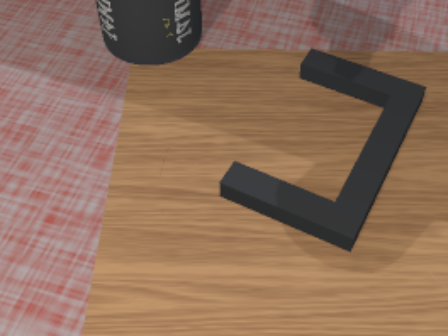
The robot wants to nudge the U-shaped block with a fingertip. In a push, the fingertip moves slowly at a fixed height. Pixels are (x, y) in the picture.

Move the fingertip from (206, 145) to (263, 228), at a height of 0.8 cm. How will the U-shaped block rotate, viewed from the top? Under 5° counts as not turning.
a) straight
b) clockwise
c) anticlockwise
c
